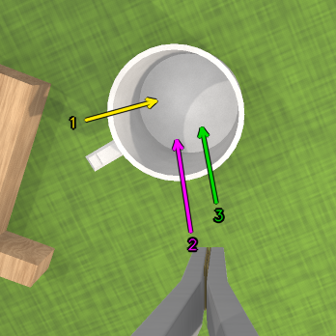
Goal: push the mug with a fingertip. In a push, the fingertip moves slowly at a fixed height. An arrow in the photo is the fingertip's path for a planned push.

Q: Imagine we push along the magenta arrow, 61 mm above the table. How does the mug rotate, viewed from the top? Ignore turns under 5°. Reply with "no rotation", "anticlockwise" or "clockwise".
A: no rotation
